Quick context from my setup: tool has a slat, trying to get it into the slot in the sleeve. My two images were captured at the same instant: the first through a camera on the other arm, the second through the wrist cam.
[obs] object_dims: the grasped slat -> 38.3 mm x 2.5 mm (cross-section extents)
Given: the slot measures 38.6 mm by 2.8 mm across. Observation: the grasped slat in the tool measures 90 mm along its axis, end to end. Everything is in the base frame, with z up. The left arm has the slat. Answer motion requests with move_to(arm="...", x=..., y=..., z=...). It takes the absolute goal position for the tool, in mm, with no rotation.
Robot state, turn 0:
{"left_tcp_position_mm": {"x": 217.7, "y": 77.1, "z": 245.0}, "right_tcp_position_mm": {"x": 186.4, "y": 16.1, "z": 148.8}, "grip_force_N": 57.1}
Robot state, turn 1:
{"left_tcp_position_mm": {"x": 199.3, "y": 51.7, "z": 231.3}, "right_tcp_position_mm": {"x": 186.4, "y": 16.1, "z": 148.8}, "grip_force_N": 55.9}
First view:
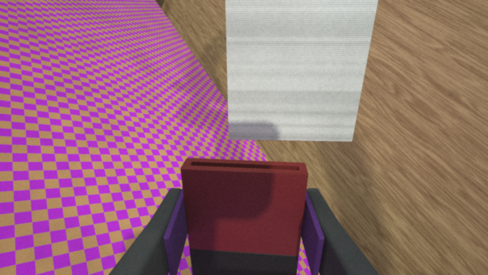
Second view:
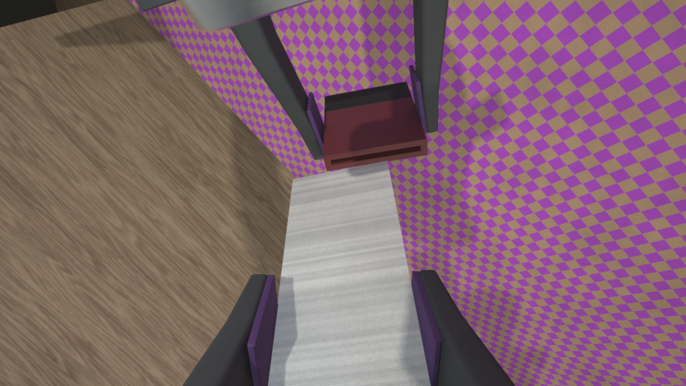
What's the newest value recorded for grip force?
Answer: 55.9 N

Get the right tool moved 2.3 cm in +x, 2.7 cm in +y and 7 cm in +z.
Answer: move_to(arm="right", x=209.4, y=43.1, z=218.8)
